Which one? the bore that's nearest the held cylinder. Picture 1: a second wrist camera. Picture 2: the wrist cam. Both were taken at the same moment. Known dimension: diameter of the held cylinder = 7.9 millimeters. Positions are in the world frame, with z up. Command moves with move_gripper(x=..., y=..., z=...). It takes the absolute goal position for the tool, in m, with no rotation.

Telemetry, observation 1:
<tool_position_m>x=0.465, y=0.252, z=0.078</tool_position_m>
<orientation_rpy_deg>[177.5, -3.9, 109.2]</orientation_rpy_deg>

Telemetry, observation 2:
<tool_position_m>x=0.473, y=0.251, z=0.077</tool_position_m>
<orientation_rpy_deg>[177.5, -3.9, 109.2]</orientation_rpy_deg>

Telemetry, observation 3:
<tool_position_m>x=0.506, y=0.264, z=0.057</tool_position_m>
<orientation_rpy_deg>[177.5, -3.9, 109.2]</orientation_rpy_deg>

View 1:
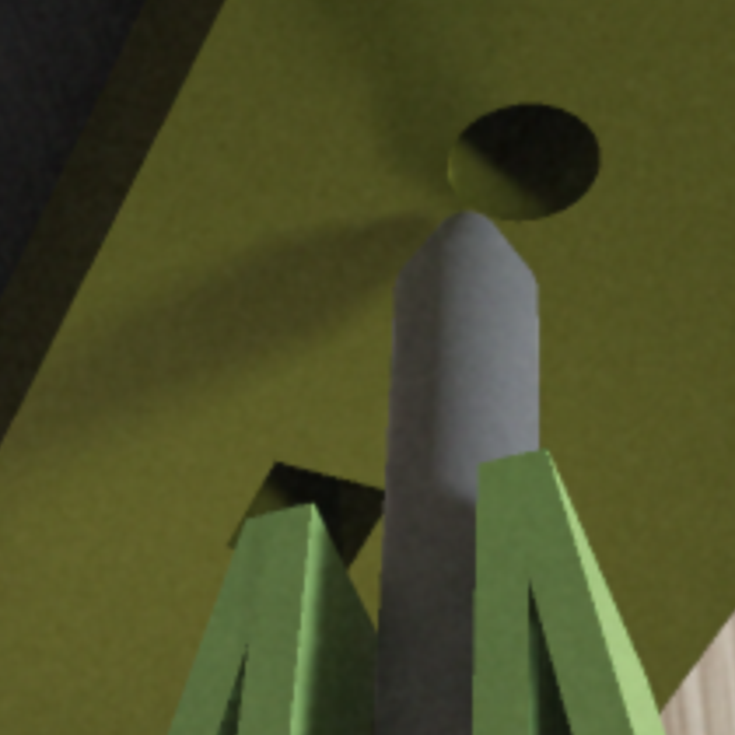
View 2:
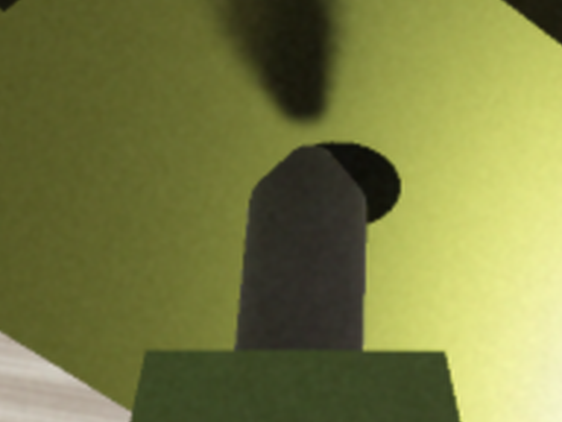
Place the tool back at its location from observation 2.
move_gripper(x=0.473, y=0.251, z=0.077)
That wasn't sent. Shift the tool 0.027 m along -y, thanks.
move_gripper(x=0.506, y=0.237, z=0.057)
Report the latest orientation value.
[177.5, -3.9, 109.2]
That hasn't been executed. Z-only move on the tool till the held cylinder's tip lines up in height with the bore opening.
move_gripper(x=0.506, y=0.264, z=0.055)
